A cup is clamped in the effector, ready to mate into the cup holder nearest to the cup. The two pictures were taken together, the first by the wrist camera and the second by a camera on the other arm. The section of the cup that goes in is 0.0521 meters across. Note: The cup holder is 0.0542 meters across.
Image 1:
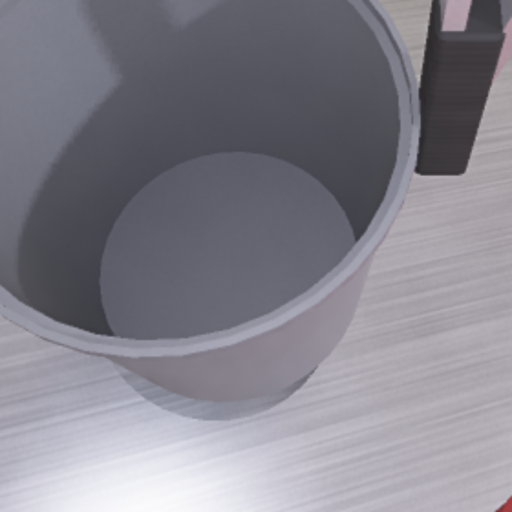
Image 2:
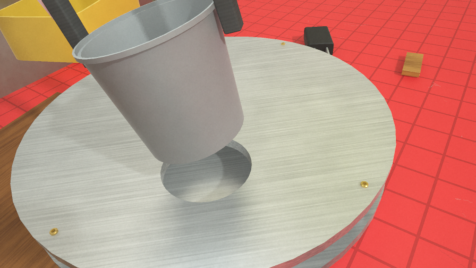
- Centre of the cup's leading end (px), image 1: [230, 267]
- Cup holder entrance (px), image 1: [219, 300]
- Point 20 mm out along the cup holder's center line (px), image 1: [227, 272]
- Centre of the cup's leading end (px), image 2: [196, 129]
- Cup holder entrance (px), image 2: [206, 165]
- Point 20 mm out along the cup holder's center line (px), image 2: [201, 140]
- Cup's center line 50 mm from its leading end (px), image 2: [154, 41]
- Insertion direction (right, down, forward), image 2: [0.08, 0.76, 0.64]
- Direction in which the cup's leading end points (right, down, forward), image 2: [0.30, 0.76, 0.58]
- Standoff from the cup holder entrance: 29.9 mm
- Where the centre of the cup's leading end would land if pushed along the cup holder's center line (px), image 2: [204, 168]
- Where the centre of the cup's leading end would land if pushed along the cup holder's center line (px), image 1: [217, 311]
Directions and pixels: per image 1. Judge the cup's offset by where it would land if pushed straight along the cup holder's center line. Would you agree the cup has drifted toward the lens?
Yes
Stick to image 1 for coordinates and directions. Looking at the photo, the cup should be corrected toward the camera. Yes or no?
No
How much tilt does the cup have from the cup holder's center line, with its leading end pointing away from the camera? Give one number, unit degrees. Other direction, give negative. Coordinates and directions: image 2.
-5
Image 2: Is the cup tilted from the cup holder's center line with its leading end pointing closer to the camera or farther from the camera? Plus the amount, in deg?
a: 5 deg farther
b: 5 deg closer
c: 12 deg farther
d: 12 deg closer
b
